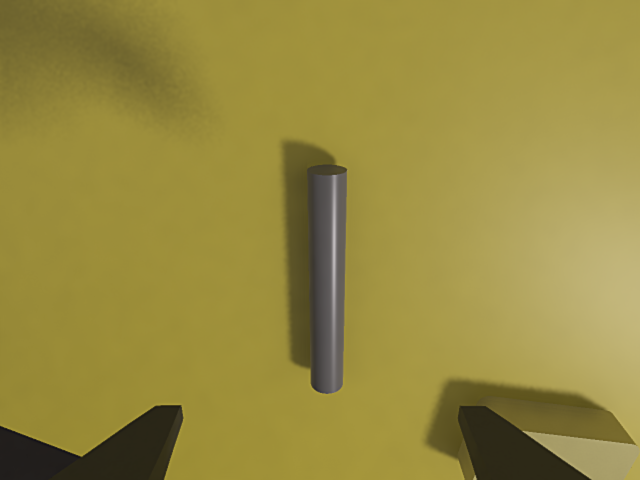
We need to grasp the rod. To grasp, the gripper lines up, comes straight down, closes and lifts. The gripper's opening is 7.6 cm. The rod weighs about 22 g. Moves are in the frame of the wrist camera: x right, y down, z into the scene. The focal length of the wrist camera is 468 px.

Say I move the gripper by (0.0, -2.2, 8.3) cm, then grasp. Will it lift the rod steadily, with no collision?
No.

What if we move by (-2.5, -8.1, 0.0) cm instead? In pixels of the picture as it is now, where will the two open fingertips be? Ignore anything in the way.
(92, 116) and (368, 116)

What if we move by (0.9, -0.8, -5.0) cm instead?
(145, 471) and (598, 471)
